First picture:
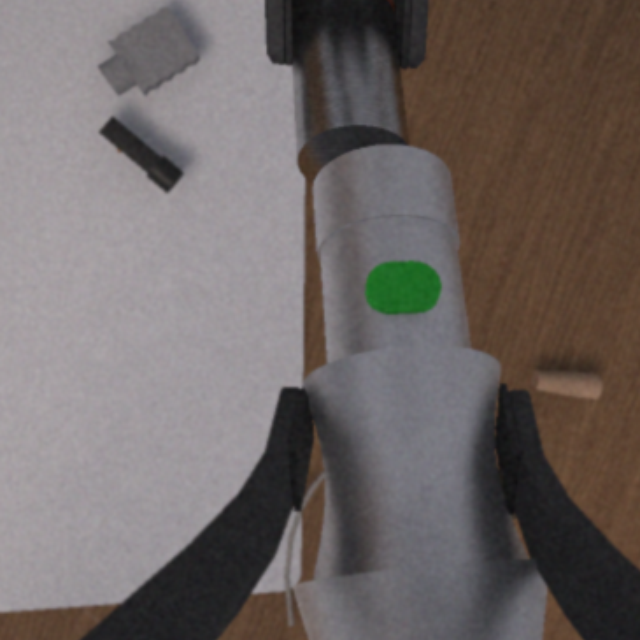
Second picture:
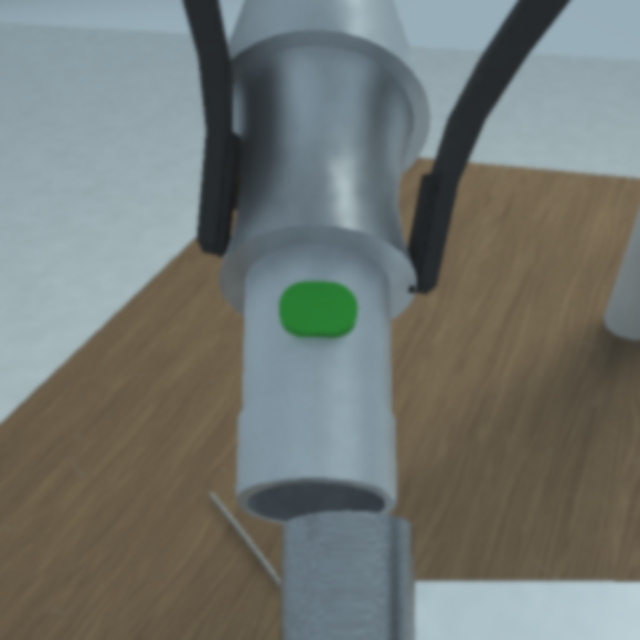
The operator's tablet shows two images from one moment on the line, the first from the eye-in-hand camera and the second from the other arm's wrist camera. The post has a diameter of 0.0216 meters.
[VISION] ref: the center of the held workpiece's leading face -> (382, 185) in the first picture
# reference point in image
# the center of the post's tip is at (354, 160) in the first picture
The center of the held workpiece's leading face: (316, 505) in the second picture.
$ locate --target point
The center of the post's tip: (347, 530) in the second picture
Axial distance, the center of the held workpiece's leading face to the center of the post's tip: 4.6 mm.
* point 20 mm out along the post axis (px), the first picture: (362, 254)
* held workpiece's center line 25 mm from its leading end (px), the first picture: (394, 305)
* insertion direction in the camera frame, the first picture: [-0.09, -0.93, 0.35]
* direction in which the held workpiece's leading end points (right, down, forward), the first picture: [-0.09, -0.93, 0.35]
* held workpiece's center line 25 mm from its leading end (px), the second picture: (317, 363)
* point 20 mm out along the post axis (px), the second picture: (347, 413)
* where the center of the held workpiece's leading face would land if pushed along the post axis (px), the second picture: (316, 532)
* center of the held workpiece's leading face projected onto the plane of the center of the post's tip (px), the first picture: (380, 165)

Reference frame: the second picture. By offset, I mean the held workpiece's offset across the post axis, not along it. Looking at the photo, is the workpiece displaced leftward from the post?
Yes

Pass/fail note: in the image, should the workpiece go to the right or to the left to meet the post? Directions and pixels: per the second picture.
To the right
